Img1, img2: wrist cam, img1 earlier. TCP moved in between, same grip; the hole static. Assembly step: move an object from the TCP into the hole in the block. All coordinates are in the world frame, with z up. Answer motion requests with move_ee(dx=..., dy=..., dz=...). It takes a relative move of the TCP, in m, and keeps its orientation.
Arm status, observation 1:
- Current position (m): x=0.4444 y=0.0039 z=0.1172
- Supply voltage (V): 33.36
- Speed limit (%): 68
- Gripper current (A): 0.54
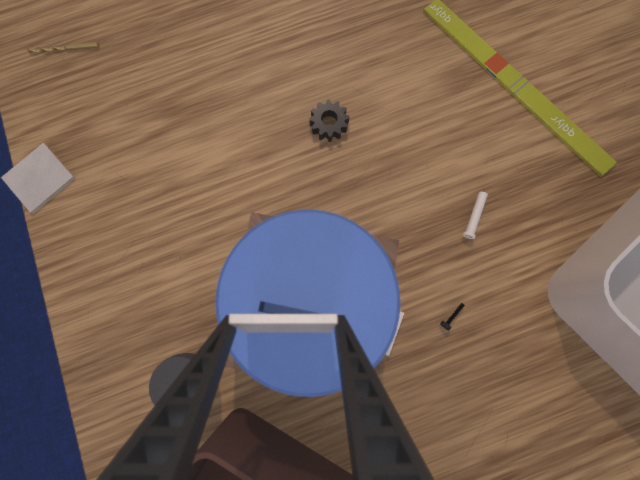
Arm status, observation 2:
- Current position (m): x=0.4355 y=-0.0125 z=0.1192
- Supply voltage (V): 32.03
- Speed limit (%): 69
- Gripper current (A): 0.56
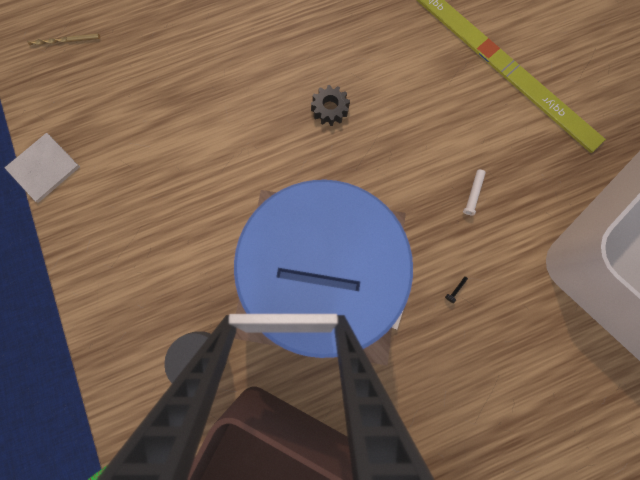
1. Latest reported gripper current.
0.56 A
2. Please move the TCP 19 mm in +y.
move_ee(dx=0.0000, dy=0.0190, dz=0.0000)
